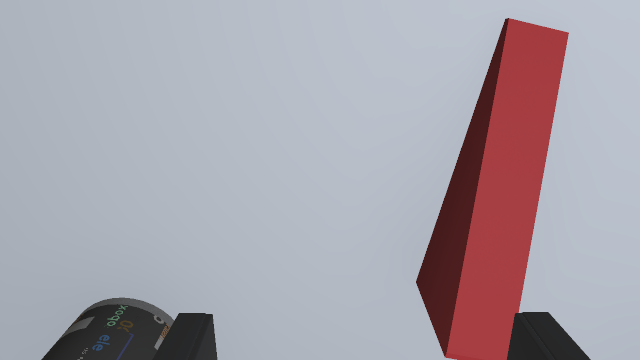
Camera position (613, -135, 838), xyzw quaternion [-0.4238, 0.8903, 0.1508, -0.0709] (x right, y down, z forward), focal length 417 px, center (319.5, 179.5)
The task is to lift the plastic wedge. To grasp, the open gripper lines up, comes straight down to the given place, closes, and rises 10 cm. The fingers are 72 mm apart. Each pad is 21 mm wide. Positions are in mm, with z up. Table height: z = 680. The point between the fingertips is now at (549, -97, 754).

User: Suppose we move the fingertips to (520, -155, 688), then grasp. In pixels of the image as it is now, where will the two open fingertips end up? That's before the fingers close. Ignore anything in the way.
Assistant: (418, 197) and (604, 196)

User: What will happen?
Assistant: It's held firmly, and lifts cleanly.
